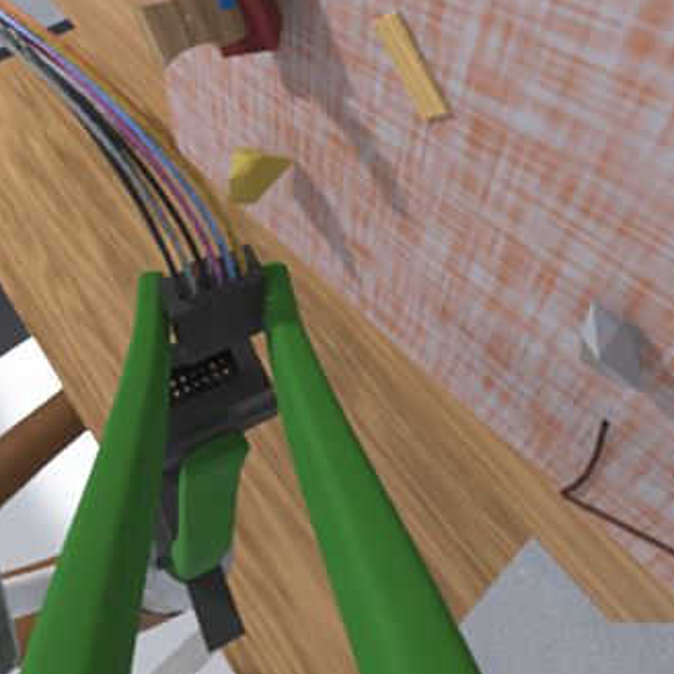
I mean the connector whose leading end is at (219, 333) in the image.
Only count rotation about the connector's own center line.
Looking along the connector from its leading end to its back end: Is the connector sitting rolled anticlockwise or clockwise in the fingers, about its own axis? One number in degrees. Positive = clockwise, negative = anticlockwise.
19.9

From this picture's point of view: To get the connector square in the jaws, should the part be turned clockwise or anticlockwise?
Clockwise

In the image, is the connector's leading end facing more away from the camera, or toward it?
Away
